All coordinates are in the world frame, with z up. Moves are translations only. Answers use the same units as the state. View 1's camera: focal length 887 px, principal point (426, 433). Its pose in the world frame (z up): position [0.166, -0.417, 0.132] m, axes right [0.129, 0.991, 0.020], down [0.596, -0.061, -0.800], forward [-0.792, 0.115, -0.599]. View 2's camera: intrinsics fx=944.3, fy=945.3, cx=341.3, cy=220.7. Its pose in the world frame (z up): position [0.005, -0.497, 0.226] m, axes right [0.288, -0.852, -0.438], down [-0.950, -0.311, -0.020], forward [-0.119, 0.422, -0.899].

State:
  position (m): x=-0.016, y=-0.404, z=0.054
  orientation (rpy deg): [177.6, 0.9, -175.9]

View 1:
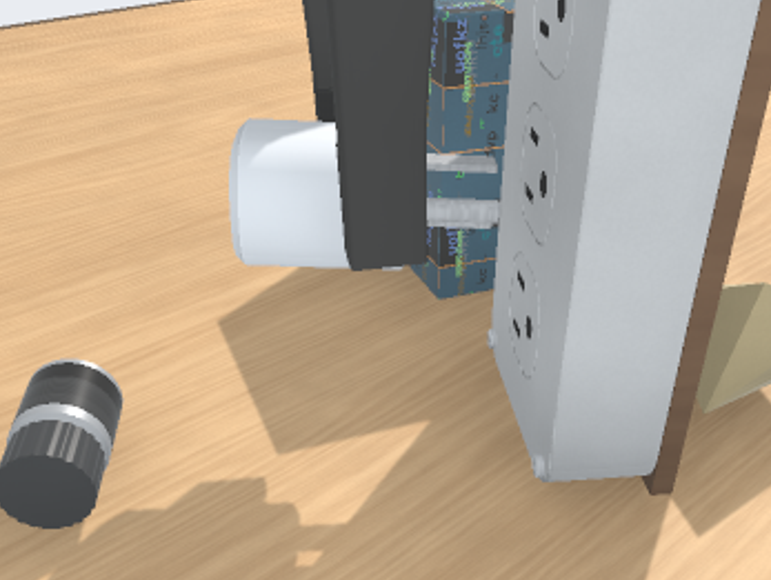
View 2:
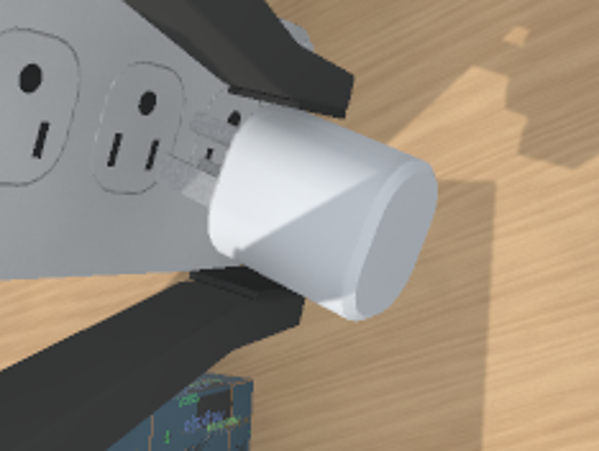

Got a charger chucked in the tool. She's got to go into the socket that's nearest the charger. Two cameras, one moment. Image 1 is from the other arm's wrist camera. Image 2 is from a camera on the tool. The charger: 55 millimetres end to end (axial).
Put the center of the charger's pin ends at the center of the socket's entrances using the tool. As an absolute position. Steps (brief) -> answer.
Now at x=-0.016, y=-0.404, z=0.054
Move by x=0.001, y=0.008, z=0.006
x: -0.016 + 0.001 = -0.015
y: -0.404 + 0.008 = -0.396
z: 0.054 + 0.006 = 0.060
Answer: x=-0.015, y=-0.396, z=0.060
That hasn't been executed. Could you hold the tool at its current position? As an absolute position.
x=-0.016, y=-0.404, z=0.054
